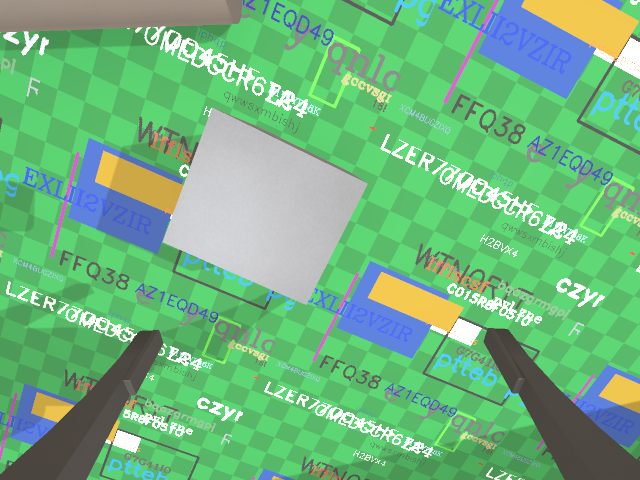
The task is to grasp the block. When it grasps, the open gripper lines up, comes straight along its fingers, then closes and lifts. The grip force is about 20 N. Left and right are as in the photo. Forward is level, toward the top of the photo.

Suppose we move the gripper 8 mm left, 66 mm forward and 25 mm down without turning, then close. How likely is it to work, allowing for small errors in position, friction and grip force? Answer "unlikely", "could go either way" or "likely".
unlikely

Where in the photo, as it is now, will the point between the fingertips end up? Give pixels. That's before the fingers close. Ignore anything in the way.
[300, 132]

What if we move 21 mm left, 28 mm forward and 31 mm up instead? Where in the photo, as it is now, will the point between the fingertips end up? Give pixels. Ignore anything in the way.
[230, 294]
